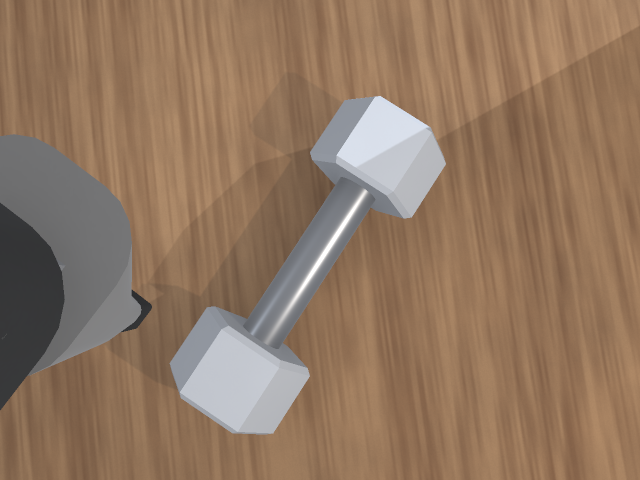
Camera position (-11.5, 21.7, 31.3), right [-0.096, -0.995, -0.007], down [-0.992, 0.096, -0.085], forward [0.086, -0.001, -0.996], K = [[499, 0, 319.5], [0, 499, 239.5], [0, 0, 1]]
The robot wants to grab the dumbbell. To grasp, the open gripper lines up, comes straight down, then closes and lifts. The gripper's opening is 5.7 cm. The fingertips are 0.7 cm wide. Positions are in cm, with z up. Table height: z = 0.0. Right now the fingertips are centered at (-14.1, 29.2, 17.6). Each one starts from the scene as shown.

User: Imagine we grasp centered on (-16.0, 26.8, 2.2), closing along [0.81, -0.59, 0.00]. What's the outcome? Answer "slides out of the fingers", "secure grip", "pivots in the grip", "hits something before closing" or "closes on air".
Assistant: hits something before closing

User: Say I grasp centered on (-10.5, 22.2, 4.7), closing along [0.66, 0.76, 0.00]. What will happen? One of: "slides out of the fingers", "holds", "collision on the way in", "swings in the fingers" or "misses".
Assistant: misses
